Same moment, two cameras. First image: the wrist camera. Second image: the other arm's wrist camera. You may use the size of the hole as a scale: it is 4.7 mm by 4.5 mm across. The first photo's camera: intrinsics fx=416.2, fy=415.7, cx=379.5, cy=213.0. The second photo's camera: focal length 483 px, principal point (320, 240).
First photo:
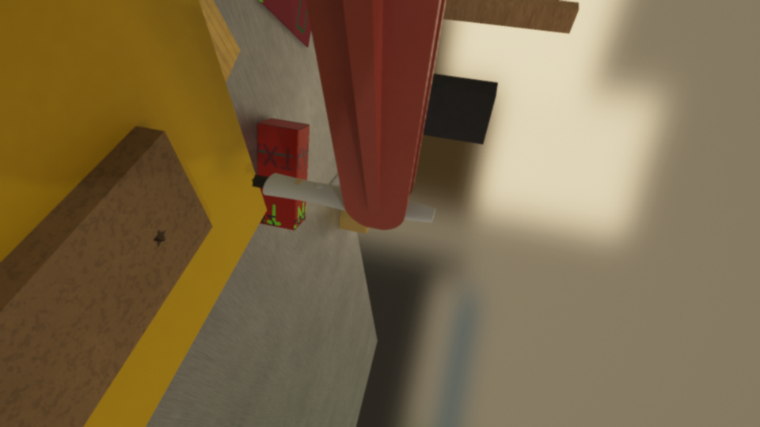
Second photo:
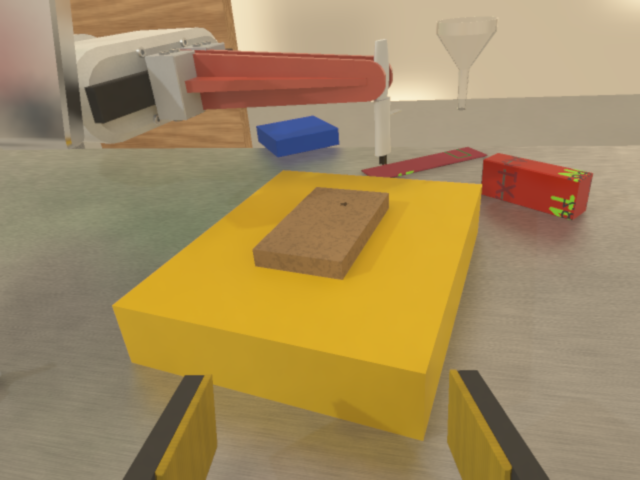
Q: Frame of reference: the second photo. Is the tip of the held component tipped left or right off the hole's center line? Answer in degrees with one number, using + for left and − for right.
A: 0

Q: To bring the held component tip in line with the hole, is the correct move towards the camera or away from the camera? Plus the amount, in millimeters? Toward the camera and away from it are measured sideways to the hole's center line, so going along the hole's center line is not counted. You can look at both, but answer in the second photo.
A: 26.4 mm towards

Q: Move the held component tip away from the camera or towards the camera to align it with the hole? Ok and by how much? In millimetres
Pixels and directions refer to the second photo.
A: 26.4 mm towards

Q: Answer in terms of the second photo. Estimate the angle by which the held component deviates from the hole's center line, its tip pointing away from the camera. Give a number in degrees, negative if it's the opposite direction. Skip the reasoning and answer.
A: 0

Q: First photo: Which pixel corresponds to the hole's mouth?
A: (160, 237)

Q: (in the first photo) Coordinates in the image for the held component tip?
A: (254, 180)

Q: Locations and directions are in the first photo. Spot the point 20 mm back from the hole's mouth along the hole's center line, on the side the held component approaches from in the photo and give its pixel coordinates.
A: (235, 254)

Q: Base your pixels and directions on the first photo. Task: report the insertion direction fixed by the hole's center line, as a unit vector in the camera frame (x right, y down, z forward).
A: [-0.97, -0.19, 0.16]

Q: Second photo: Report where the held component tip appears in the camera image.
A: (383, 164)

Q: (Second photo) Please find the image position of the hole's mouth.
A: (344, 204)

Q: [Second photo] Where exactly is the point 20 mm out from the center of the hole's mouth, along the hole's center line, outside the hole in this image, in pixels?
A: (341, 160)

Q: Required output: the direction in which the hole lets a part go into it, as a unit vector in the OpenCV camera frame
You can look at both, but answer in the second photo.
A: [0.08, 0.88, 0.47]

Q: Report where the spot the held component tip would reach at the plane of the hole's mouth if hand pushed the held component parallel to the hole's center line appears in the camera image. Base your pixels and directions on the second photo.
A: (383, 179)

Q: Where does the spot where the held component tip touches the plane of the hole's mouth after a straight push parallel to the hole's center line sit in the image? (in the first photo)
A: (229, 176)
